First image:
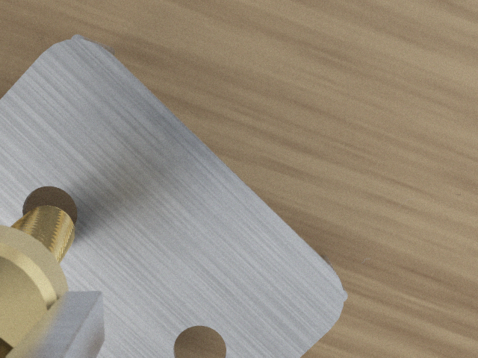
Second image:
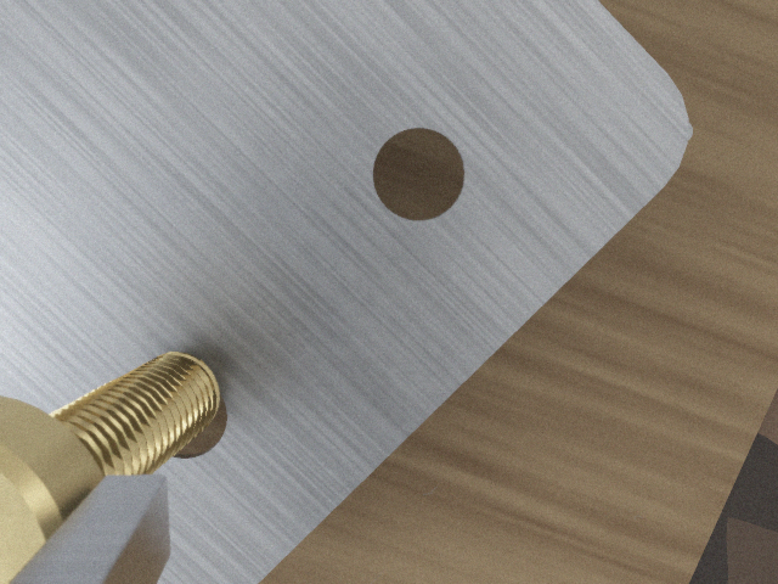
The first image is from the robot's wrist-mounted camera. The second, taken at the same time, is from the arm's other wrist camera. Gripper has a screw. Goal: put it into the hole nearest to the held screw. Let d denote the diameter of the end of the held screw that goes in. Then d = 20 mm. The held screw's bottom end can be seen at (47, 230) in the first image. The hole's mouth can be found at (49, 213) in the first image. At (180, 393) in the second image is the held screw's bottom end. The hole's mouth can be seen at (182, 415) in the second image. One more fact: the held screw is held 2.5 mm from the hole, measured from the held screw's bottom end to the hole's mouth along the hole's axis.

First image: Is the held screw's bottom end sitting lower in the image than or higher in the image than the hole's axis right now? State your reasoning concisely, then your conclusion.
Leading end at (47, 230), hole at (49, 213)
Gap along the axis ≈ 2.5 mm
Pushed straight in, it lands at (50, 229)
Its miss has a component of 15.9 px down in the image
Scale that way ≈ 2.64 px/mm
Offset = 15.9 / 2.64 = 6.0 mm
Answer: Lower
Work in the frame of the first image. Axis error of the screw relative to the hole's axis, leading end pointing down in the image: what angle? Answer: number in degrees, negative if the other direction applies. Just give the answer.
0
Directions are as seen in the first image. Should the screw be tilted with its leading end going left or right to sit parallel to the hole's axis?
Right
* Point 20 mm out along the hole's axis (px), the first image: (28, 225)
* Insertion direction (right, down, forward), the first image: [0.01, -0.15, 0.99]
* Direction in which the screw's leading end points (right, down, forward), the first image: [-0.14, -0.14, 0.98]
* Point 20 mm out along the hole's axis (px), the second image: (159, 443)
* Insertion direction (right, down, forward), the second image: [0.01, -0.15, 0.99]
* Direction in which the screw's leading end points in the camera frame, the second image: [0.15, -0.15, 0.98]
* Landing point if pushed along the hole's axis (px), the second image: (182, 390)
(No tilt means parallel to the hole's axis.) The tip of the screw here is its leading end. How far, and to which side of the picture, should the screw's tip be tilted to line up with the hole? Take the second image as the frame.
8° to the left
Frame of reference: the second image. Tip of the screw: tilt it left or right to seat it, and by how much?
Left by 8°
